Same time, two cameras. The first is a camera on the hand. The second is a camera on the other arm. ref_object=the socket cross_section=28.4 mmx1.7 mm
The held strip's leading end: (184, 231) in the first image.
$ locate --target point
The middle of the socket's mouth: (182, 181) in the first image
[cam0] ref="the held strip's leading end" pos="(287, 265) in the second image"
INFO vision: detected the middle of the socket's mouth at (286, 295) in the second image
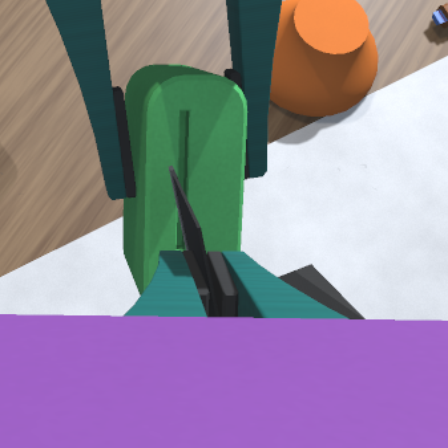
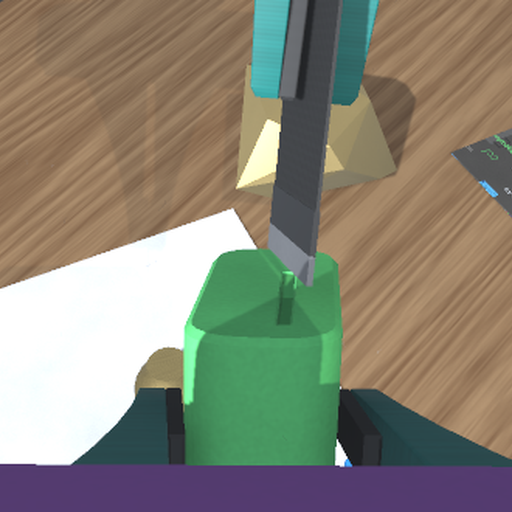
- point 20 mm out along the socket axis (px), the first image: (202, 202)
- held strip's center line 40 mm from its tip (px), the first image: (211, 300)
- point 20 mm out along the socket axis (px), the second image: (292, 148)
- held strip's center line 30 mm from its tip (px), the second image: (310, 50)
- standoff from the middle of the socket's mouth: 2.1 mm
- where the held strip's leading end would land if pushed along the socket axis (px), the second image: (287, 279)
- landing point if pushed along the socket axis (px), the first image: (182, 228)
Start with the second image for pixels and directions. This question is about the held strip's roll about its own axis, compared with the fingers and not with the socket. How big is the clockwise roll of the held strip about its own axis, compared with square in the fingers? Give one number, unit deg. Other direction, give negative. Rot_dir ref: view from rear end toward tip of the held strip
-13
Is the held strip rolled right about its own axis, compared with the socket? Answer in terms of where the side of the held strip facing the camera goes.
yes
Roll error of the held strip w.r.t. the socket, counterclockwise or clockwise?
counterclockwise
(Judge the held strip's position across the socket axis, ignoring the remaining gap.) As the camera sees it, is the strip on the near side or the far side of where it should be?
the far side
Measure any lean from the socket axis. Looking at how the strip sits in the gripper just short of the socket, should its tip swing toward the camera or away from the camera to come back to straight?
Its tip should swing 2° away from the camera.
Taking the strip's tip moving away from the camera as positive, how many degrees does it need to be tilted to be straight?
2°
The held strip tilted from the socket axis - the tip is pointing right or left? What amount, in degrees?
left, 4 degrees
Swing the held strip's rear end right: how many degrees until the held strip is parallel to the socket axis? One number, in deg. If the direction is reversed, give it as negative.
-4
